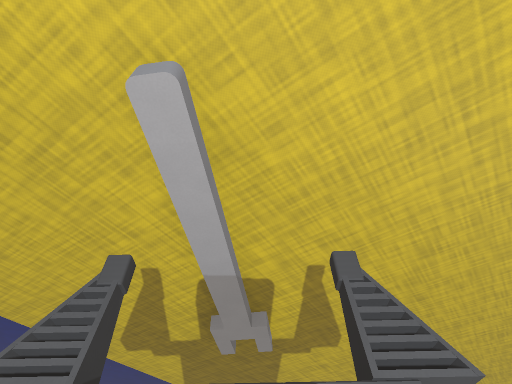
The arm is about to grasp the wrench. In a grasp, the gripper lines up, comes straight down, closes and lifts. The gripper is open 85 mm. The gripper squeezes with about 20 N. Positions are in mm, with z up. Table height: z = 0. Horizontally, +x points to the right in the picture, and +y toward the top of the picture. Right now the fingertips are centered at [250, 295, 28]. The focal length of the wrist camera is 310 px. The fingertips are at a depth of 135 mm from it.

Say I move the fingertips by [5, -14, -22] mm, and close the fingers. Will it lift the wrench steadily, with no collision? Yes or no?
Yes
